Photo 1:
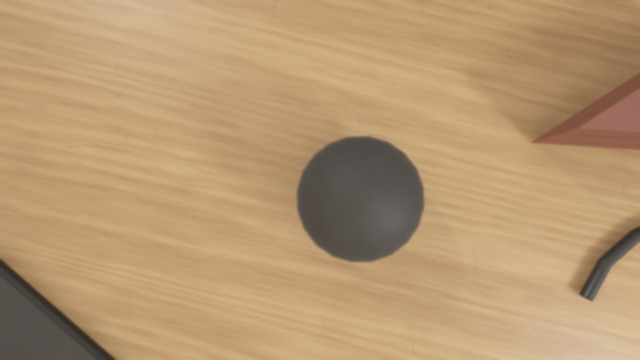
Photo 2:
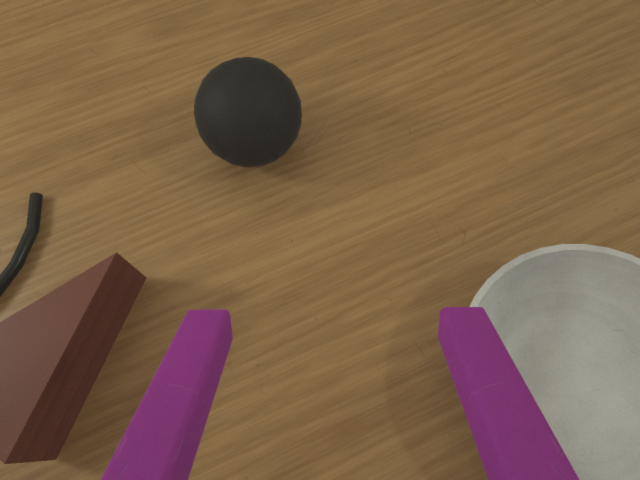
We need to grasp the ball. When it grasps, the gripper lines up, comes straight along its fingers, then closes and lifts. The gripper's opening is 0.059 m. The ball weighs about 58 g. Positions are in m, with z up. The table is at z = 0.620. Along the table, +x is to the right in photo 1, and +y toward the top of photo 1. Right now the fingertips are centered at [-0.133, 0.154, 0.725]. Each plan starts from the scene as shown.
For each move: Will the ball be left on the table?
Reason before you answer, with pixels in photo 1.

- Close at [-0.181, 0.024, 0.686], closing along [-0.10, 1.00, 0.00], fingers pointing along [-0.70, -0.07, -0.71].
Open fingertips: [358, 113] and [376, 278]
Their height above the table: 0.066 m
Way in: clear.
Between the pads: nothing. They close 0.008 m short of it.
Answer: Yes.

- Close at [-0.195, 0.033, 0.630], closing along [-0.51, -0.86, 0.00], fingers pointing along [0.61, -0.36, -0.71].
Open fingertips: [294, 232] and [354, 131]
Their height above the table: 0.010 m
Way in: clear.
The fingers overlap it by 0.020 m from their tips.
They only catch its edge, so the first finger pushes it aside.
Answer: Yes.
